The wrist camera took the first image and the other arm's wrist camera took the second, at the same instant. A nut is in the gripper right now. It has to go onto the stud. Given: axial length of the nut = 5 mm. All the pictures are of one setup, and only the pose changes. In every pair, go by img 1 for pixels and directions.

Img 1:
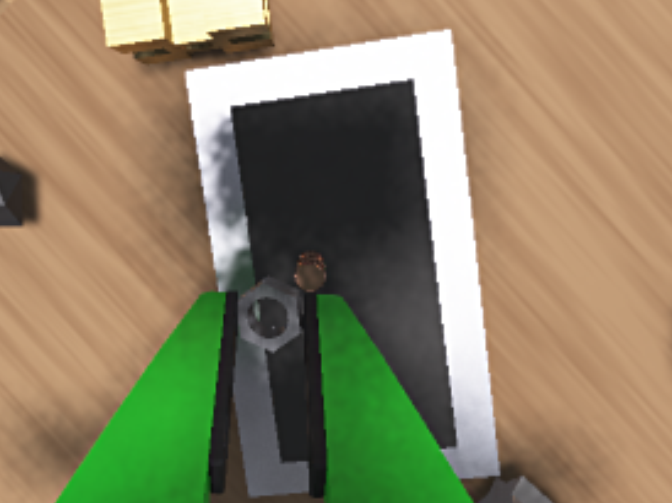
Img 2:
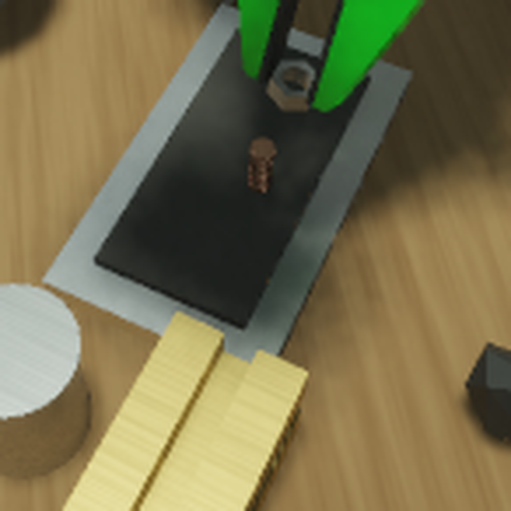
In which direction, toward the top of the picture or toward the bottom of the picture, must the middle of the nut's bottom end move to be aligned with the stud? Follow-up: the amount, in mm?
up, 0.5 mm
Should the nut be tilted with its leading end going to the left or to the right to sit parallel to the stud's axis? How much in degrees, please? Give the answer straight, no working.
left, 7°
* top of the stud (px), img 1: [310, 277]
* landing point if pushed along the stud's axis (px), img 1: [281, 279]
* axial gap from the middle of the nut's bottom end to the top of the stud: 24.4 mm

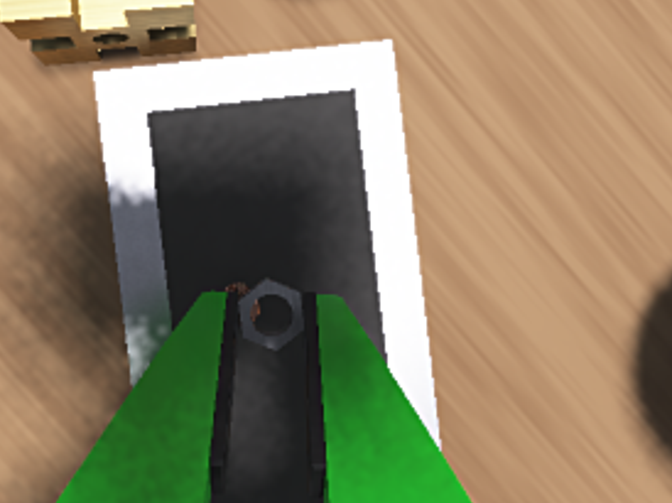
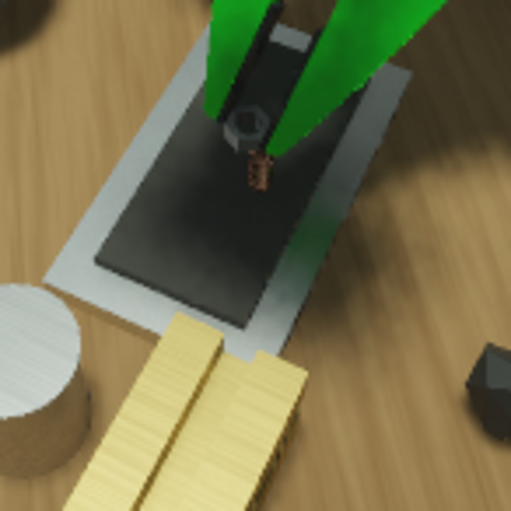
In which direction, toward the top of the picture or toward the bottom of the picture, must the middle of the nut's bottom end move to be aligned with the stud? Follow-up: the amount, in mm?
up, 0.2 mm
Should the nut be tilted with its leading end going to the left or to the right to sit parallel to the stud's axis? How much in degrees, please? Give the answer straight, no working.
left, 3°
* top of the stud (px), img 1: [241, 309]
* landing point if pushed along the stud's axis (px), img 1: [269, 310]
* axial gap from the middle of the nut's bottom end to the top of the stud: 1.2 mm
